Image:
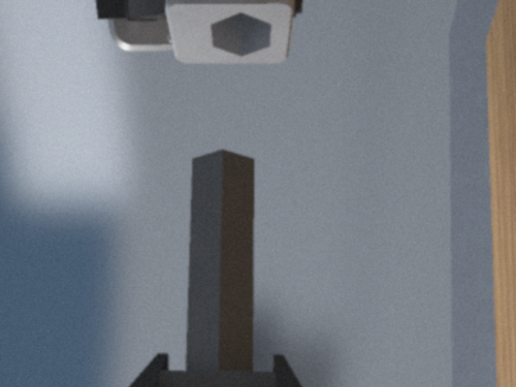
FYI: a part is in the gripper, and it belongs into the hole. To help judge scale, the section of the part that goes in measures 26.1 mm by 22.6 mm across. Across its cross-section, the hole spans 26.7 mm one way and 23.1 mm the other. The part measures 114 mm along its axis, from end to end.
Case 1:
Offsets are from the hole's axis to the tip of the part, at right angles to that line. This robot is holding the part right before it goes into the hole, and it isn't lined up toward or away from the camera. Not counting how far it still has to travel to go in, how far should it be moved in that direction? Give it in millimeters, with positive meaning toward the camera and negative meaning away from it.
-2.5 mm
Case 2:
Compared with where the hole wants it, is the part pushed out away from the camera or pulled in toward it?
Pulled in
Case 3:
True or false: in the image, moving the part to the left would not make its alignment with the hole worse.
False
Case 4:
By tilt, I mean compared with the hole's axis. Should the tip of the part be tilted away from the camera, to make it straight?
No
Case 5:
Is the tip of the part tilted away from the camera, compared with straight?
Yes
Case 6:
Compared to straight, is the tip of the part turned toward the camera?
No
